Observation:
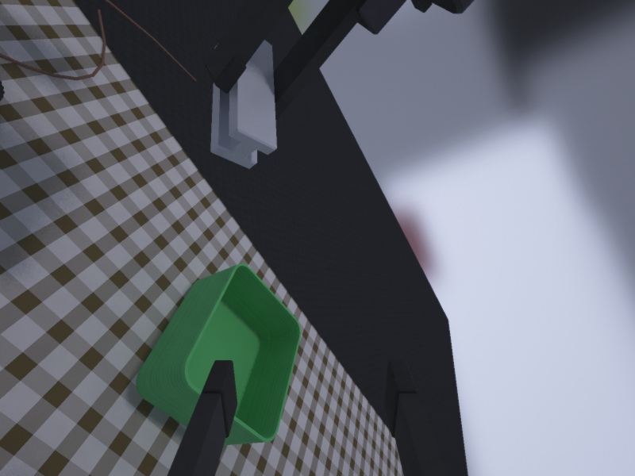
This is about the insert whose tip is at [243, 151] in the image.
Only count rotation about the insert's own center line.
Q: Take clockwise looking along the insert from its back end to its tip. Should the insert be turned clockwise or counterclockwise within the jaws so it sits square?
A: Counterclockwise
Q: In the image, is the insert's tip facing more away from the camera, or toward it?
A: Toward
